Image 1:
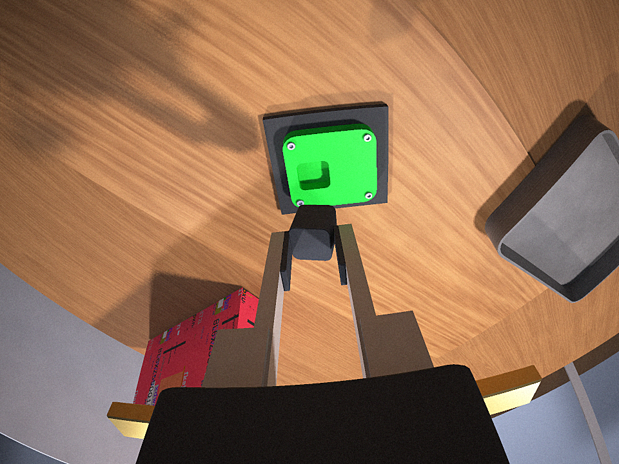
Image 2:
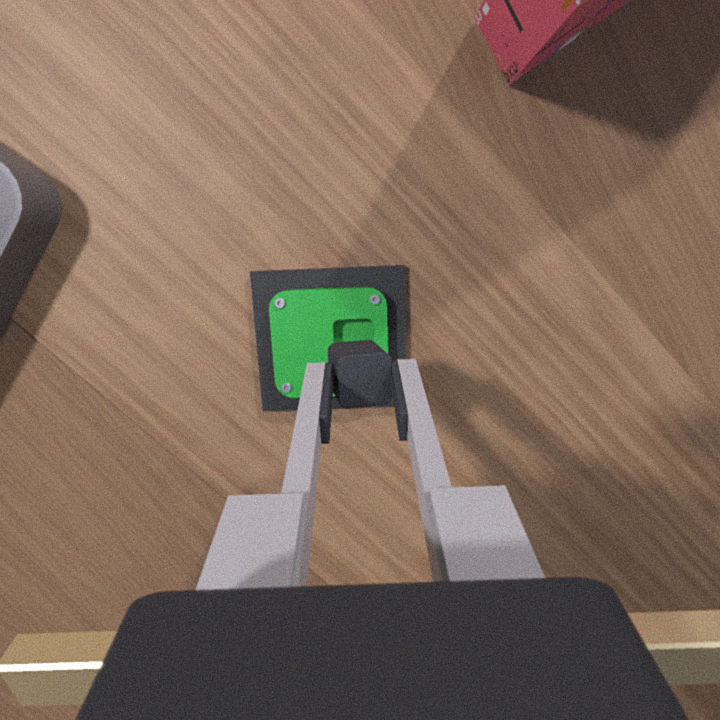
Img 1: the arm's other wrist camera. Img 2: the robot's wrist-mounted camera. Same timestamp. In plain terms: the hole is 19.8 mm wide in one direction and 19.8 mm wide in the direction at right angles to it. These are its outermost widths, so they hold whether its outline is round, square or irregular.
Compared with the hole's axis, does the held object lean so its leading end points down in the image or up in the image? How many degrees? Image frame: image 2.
up, 4°
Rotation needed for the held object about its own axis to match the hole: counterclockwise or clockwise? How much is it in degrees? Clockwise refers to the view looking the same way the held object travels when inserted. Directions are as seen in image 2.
0°
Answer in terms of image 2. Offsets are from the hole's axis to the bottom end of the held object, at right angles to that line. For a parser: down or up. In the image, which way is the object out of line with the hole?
down
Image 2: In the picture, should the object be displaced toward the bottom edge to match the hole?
No
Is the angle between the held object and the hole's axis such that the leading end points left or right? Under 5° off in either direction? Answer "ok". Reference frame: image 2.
left
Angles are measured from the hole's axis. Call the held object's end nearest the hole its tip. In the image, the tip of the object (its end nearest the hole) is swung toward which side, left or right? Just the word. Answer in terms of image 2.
left
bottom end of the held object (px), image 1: [318, 220]
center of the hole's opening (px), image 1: [313, 175]
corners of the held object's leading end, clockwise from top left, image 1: [297, 204], [335, 204], [337, 235], [302, 234]
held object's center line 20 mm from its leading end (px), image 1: [310, 245]
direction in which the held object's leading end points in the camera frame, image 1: [0.20, -0.60, 0.77]
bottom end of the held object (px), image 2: [352, 364]
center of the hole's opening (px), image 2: [353, 339]
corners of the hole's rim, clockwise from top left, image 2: [332, 319], [373, 318], [374, 358], [334, 360]
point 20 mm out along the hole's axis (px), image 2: [353, 347]
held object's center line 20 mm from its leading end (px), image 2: [365, 381]
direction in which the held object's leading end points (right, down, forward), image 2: [-0.23, -0.28, 0.93]
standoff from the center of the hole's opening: 47 mm
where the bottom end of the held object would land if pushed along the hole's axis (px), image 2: [353, 343]
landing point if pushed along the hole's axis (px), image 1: [313, 173]
